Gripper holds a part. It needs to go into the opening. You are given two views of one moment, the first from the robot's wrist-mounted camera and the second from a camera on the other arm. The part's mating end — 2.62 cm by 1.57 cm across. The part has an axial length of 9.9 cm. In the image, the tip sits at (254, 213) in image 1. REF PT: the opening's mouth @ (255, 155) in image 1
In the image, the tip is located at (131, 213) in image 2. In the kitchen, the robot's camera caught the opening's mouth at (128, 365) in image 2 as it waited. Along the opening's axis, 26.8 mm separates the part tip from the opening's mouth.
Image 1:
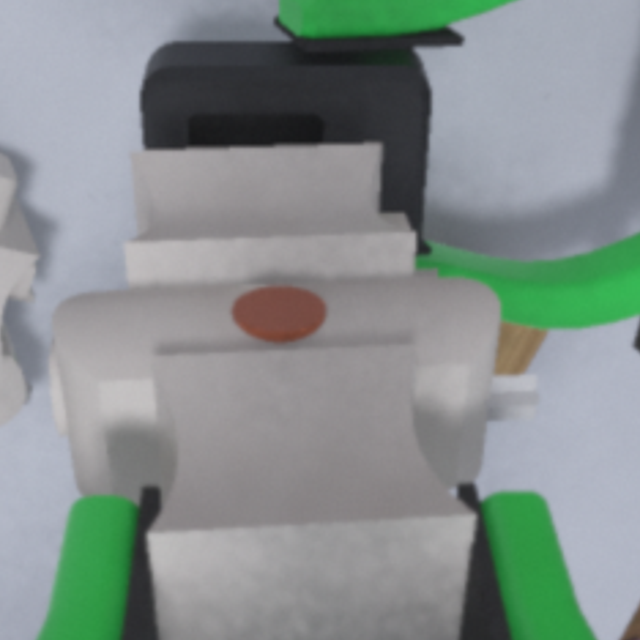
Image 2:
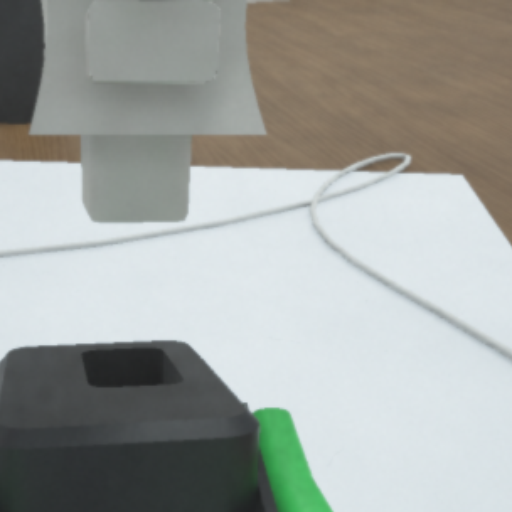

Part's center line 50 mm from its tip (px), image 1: (276, 367)
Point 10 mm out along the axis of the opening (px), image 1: (255, 176)
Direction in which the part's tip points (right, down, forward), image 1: [-0.10, -0.61, 0.78]
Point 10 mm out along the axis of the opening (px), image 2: (127, 311)
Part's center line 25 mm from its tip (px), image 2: (132, 49)
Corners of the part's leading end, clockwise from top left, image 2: (83, 205), (162, 204), (188, 222), (92, 223)
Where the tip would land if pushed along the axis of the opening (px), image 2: (133, 365)
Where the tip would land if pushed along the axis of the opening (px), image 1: (255, 150)
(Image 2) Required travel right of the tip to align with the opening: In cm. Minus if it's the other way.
-0.08
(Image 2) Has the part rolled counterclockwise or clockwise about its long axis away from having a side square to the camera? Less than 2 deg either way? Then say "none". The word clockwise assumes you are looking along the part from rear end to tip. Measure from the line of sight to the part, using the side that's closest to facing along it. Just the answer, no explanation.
Counterclockwise
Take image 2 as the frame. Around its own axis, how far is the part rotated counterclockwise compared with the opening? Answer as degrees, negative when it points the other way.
0
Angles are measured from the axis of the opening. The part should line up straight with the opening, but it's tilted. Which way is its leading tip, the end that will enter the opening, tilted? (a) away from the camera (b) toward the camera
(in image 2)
a
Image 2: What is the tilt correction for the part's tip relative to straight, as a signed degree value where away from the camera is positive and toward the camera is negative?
-4°
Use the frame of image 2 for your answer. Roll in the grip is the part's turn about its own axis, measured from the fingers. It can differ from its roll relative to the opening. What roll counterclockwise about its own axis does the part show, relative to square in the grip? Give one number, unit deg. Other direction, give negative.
0
